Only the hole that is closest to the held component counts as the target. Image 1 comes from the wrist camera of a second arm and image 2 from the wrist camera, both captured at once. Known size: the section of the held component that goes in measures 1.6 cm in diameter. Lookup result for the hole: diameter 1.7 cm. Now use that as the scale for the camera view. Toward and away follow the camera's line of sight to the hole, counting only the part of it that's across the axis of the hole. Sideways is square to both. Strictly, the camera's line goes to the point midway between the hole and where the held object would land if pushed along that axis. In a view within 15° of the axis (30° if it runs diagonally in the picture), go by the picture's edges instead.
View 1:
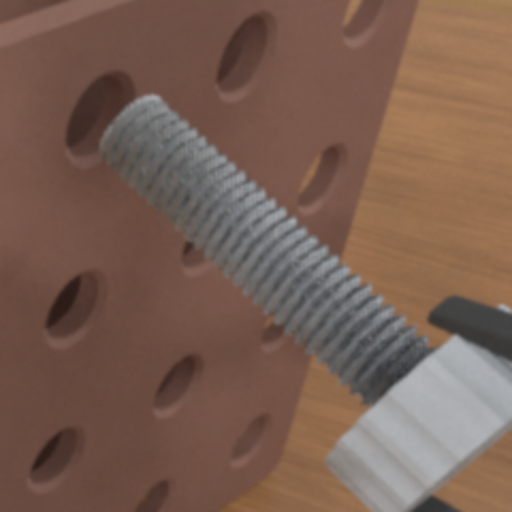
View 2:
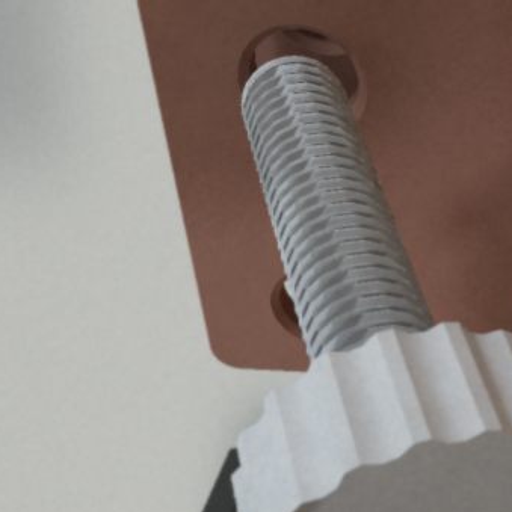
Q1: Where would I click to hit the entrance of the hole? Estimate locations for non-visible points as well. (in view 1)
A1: (101, 120)
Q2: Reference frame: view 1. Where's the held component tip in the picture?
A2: (128, 127)
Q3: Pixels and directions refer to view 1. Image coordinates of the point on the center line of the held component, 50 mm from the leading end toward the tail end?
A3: (318, 301)
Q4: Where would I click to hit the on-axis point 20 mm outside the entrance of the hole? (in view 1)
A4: (181, 157)
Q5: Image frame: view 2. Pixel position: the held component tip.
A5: (293, 101)
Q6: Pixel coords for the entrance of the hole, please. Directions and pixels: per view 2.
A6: (303, 85)
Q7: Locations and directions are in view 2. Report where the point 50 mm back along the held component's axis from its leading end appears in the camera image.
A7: (366, 323)
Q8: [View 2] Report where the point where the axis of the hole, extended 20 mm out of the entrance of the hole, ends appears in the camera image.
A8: (284, 160)
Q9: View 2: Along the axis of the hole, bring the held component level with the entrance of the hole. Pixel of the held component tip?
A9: (298, 80)
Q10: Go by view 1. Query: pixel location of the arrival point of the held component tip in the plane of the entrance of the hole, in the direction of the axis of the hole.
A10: (104, 116)
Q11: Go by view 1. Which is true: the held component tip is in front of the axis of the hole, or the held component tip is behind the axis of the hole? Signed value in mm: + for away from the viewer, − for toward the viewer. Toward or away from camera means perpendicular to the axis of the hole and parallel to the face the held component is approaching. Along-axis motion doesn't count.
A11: 0.4
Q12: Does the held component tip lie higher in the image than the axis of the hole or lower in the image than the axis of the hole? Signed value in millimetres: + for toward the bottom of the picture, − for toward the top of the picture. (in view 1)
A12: -1.0
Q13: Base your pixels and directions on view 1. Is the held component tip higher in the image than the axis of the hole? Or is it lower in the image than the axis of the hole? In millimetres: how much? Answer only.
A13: Higher, 1.0 mm
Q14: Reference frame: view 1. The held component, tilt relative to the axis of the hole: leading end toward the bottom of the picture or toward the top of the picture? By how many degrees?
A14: Up, 16°
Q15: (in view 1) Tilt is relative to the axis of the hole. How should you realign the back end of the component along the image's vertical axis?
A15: Tilt it up
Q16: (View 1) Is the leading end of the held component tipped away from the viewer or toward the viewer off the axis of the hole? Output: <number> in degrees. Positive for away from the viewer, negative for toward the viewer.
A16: -9
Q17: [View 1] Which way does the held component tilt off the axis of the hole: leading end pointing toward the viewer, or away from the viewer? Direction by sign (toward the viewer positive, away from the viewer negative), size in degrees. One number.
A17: 9
